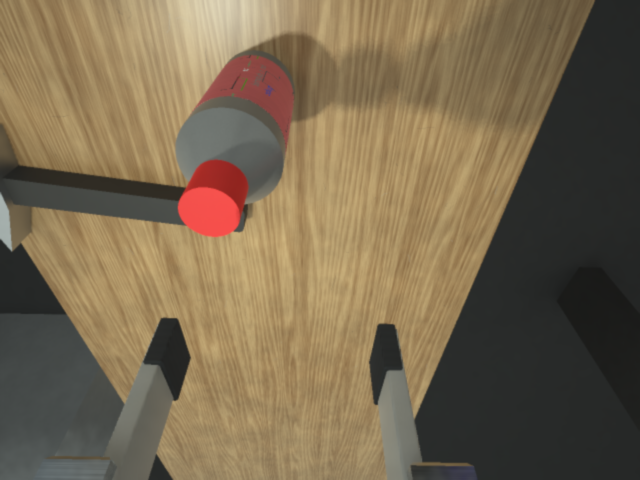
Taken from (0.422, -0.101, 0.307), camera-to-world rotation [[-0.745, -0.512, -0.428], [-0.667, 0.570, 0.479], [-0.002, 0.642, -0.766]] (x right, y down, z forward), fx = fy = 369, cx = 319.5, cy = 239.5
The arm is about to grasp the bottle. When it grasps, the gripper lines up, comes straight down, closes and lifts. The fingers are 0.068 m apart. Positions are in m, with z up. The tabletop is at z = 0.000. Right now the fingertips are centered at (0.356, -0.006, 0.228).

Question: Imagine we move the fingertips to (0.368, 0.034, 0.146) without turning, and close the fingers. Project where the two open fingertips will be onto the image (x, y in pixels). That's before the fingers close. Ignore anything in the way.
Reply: (173, 239) and (292, 242)

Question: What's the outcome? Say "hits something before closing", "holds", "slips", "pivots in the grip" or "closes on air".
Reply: closes on air

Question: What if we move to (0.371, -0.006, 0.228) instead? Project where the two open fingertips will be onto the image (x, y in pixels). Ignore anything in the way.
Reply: (146, 321) and (344, 327)

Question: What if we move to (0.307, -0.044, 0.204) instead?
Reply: (351, 297) and (511, 301)

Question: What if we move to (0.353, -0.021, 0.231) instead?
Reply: (214, 330) and (412, 336)

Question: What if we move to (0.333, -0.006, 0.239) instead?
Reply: (236, 390) and (420, 394)

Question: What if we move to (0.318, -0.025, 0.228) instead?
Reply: (299, 356) and (476, 361)

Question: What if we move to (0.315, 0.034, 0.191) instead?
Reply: (237, 344) and (363, 347)

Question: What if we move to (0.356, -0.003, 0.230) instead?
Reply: (179, 346) and (367, 351)

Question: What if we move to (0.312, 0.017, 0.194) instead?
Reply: (260, 336) and (391, 339)
